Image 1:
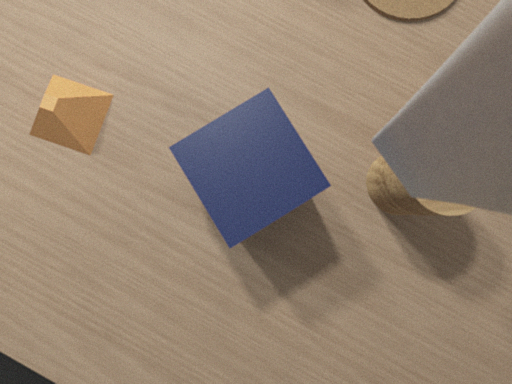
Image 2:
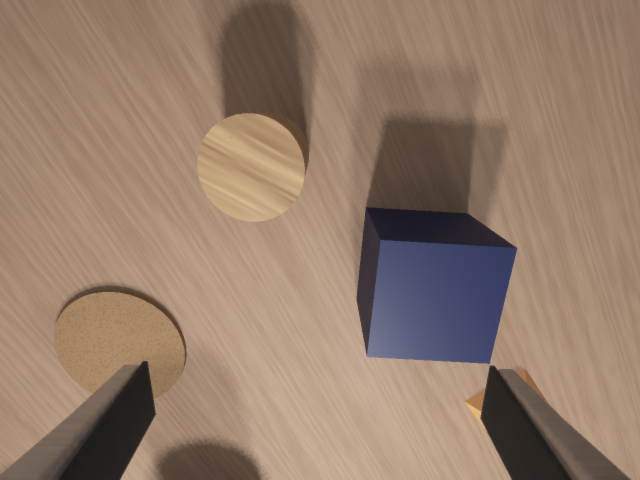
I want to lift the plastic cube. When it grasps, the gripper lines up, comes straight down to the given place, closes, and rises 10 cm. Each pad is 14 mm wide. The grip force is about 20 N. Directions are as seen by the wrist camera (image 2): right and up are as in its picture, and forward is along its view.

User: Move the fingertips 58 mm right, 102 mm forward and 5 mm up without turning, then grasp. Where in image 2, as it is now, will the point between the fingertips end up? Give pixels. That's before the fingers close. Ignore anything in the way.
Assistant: (440, 295)

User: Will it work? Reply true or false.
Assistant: true
